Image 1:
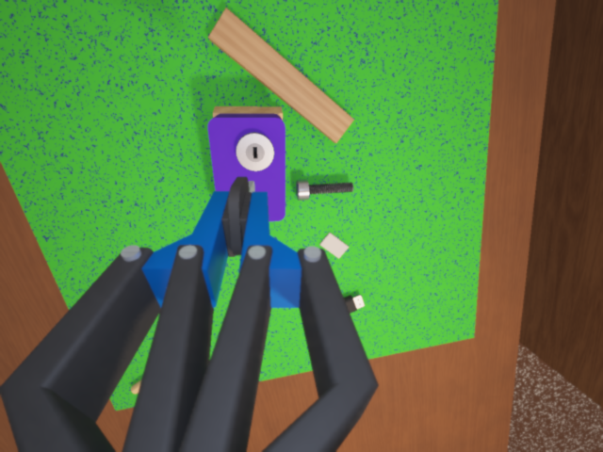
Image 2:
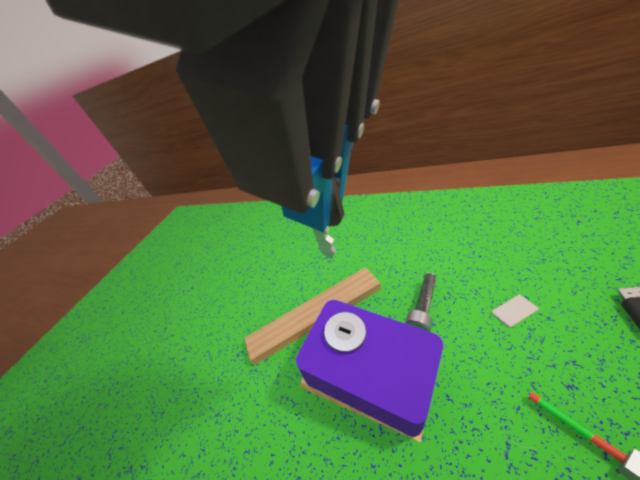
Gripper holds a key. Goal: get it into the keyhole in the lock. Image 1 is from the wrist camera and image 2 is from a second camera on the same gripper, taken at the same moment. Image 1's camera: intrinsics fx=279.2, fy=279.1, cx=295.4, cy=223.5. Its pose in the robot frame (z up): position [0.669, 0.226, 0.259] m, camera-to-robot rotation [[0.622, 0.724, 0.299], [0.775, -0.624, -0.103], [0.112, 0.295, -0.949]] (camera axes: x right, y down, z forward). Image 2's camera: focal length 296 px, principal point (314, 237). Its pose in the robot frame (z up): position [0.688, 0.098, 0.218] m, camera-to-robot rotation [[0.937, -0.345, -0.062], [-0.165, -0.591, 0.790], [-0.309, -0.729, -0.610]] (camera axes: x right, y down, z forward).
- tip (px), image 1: (252, 187)
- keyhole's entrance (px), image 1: (255, 152)
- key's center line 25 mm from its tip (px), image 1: (245, 203)
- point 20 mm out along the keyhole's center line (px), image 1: (254, 159)
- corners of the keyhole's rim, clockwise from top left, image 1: (252, 146), (257, 146), (257, 158), (253, 158)
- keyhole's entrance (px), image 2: (344, 330)
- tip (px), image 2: (330, 256)
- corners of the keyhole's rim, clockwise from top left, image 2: (339, 326), (351, 330), (349, 334), (337, 330)
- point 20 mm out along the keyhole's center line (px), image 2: (341, 314)
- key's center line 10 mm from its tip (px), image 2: (326, 243)
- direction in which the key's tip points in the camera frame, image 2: [0.26, 0.66, 0.71]
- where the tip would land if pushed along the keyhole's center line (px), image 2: (345, 330)
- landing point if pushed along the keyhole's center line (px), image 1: (255, 153)
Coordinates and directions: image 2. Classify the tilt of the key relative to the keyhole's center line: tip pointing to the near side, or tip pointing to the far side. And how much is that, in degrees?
2° to the far side
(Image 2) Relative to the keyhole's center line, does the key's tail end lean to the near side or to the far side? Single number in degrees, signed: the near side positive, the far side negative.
2
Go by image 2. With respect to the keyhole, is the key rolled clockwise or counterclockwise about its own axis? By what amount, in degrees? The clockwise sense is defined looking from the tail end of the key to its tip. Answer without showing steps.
1° clockwise
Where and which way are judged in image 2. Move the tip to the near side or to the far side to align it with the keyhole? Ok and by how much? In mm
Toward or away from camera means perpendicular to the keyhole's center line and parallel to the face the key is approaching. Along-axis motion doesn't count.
0.2 mm to the far side
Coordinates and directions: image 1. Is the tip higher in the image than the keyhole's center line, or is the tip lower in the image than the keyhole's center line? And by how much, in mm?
0.2 mm lower
